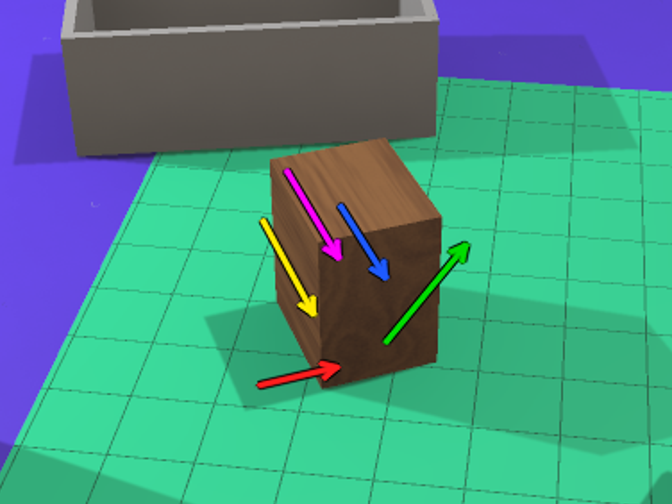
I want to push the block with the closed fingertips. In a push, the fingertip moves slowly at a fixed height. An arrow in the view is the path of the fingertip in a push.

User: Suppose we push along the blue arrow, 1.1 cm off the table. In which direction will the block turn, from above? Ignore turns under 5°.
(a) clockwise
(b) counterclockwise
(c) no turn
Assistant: a
